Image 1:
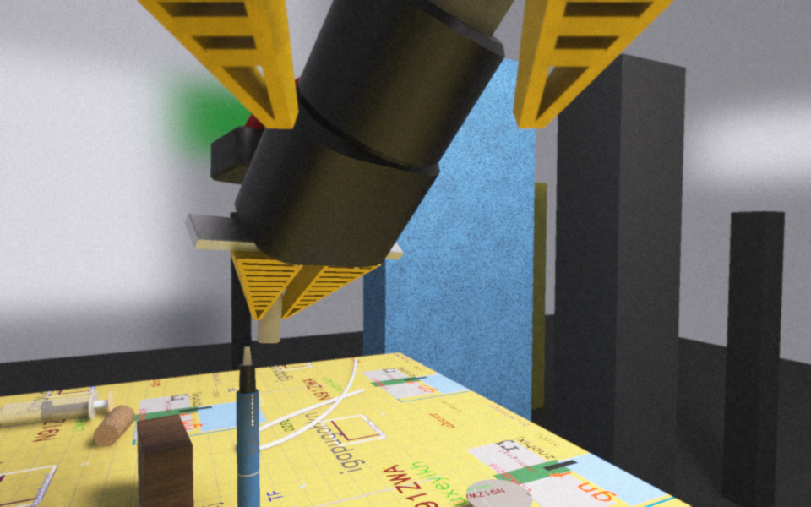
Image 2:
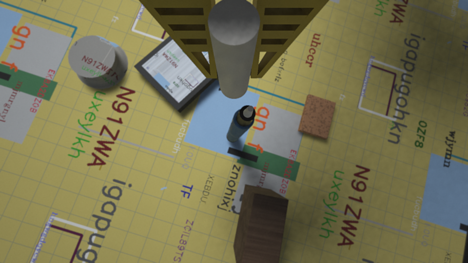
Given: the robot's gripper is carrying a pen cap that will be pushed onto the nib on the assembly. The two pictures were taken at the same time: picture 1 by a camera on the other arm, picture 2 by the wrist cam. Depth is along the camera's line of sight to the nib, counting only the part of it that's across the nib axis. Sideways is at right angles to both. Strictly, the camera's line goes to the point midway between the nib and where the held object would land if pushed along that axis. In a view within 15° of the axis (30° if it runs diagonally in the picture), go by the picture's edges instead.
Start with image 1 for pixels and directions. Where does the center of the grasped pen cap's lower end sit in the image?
(268, 341)
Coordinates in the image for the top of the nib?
(247, 346)
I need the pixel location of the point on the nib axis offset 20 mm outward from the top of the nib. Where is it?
(246, 310)
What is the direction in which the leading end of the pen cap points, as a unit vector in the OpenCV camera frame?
[-0.06, 1.00, 0.00]
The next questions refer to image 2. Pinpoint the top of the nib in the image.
(250, 108)
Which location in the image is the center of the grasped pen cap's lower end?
(233, 85)
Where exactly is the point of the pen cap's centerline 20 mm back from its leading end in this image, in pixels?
(233, 65)
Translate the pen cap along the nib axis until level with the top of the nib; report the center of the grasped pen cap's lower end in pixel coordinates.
(233, 88)
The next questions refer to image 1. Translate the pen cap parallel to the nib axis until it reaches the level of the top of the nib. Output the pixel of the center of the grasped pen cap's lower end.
(268, 347)
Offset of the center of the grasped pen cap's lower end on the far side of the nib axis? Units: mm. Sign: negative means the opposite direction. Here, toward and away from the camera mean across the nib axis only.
-4.7
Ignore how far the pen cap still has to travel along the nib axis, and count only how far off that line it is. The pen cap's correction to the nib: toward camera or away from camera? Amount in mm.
Away from camera, 4.7 mm.
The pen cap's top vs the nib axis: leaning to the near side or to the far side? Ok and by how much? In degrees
1° to the far side
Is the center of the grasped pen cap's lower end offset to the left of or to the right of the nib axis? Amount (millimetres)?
11.1 mm right
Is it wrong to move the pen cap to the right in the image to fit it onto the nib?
Yes
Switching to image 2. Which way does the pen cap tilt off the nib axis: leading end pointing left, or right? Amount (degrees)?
4° right
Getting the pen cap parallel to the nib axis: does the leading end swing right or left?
Left
